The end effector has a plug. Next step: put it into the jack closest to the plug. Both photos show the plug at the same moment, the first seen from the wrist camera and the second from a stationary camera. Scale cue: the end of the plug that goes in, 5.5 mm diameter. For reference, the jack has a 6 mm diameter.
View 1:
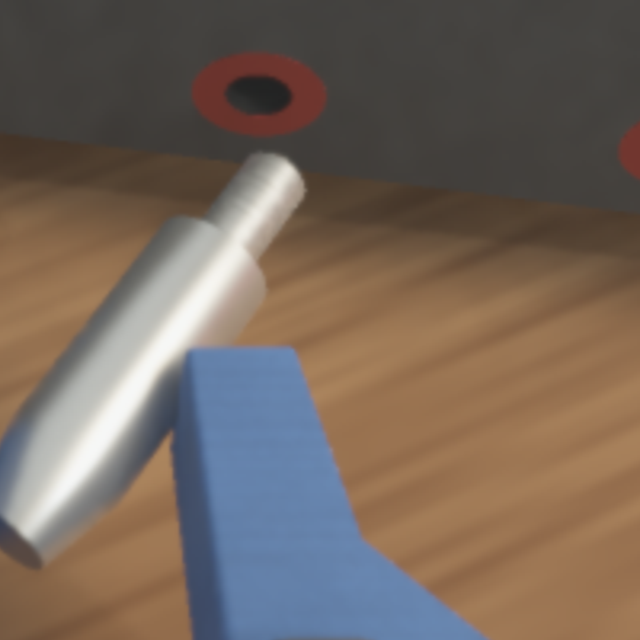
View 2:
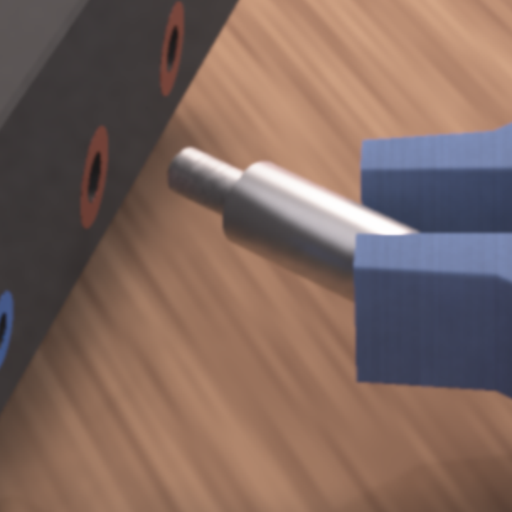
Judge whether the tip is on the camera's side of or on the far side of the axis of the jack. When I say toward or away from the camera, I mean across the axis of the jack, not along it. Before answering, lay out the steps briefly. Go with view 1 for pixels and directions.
View 1: tip at (280, 170), jack at (258, 95)
View 2: tip at (178, 168), jack at (94, 177)
Let g be the gap along the axis, d the offset away from view 1's camera, and s the offset to the right in view 1
s ≈ 2.0 mm
In view 1 it looks 6.3 mm out along the axis: 0.78 g + 0.62 d - 0.01 s = 6.3
In view 2 it looks -2.5 mm across the axis (down is positive): 0.82 d - 0.57 s = -2.5
Solving: g = 9.4 mm, d = -1.7 mm
So: Camera's side

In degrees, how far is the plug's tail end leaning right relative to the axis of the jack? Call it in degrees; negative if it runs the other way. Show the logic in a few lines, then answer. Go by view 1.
Tip at (280, 170)
30 mm back along its center line: (77, 442)
If it were straight, that would be at (275, 517)
The difference has a component of 201.3 px left
At about 13.95 px/mm, that's 201.3 / 13.95 = 14.4 mm
Its tail end leans asin(14.4 / 30) = 29° that way, so its tip points right
So: -29

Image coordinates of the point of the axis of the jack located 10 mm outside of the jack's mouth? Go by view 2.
(179, 190)

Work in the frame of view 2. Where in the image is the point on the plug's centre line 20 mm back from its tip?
(313, 232)

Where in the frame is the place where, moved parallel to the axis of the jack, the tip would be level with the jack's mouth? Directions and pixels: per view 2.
(99, 155)

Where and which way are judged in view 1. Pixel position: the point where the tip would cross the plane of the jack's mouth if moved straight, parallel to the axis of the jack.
(281, 84)
